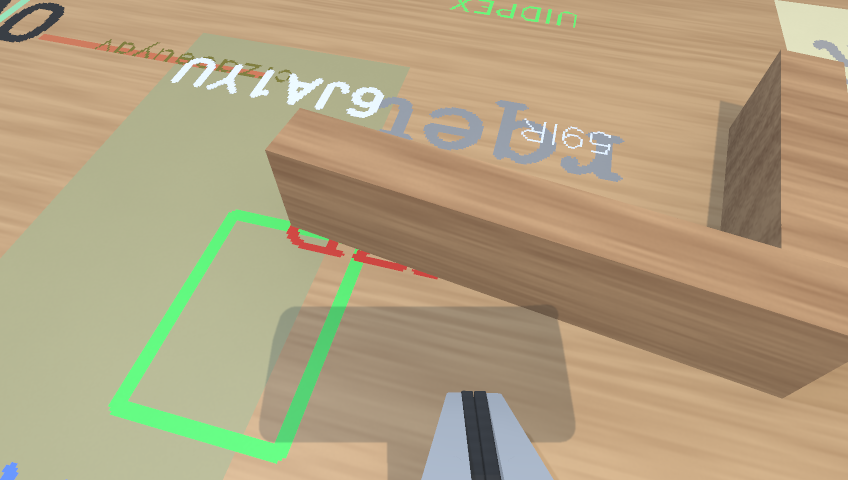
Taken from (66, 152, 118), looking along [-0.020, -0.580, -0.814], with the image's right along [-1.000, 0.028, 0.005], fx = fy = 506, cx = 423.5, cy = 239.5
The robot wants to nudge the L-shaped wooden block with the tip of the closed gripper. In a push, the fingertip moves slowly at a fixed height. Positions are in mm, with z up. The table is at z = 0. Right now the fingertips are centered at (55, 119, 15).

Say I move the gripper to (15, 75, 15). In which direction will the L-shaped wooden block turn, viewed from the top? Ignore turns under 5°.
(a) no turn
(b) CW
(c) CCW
a

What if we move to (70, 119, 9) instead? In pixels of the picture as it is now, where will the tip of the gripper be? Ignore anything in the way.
(402, 415)

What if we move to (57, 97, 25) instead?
(459, 285)

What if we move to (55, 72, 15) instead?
(457, 220)
